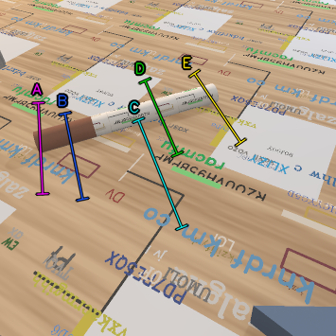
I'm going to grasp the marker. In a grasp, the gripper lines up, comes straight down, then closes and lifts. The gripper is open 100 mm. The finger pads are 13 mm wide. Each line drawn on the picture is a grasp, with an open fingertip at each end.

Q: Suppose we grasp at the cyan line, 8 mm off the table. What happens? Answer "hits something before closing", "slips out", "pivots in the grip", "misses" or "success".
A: hits something before closing
